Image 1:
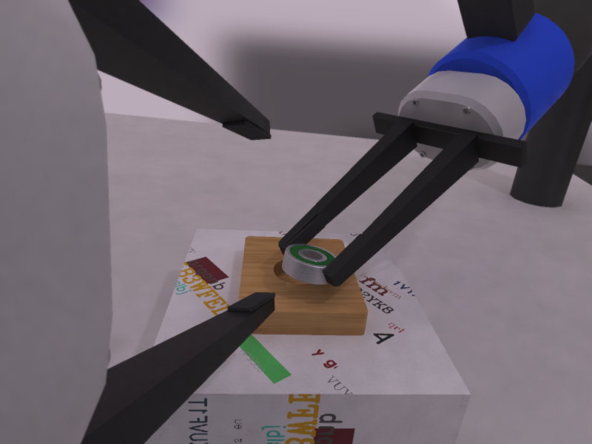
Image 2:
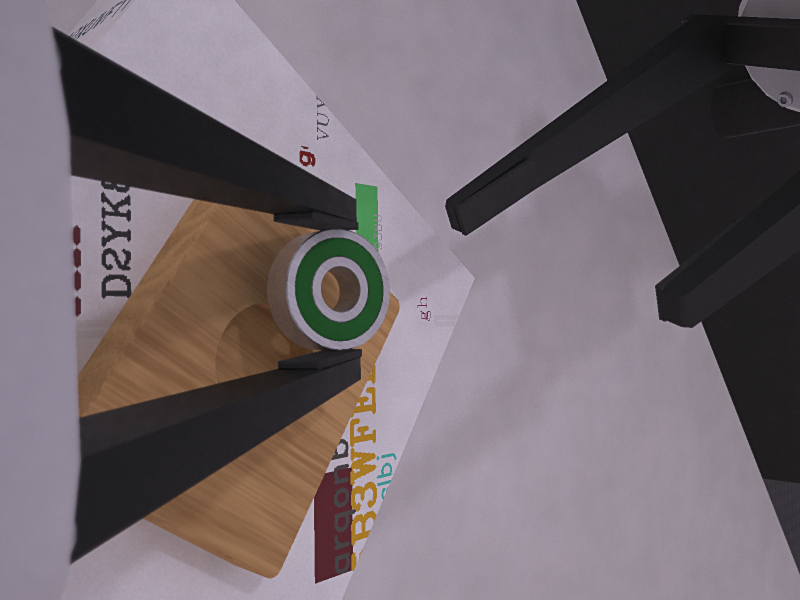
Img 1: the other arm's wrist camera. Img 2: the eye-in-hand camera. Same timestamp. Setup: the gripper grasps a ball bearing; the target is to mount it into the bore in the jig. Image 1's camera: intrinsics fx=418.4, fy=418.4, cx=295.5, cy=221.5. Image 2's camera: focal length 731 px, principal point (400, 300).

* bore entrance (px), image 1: (298, 270)
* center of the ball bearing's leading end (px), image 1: (308, 271)
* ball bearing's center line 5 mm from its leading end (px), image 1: (310, 262)
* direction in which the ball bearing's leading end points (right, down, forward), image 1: [-0.22, 0.93, 0.30]
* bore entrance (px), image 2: (267, 362)
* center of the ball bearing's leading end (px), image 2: (320, 291)
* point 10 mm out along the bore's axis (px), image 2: (292, 363)
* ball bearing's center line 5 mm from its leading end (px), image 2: (331, 290)
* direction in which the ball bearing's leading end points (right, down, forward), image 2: [-0.60, 0.04, 0.80]
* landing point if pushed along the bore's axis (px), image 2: (292, 292)
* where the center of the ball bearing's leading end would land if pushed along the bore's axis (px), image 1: (306, 288)

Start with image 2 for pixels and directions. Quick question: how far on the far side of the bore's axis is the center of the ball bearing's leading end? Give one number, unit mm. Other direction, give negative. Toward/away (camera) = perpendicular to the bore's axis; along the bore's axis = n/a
7.7

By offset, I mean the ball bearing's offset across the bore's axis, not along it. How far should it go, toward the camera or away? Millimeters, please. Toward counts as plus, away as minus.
+7.7 mm

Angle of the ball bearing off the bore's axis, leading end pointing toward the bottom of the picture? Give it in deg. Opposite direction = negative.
1

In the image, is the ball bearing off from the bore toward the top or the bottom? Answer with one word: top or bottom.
top

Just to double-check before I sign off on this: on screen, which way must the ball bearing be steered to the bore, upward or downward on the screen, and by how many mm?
Downward, 17.3 mm

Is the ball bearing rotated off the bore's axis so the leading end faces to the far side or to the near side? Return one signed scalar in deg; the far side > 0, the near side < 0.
10

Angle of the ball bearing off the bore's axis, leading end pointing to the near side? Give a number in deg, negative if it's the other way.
-10
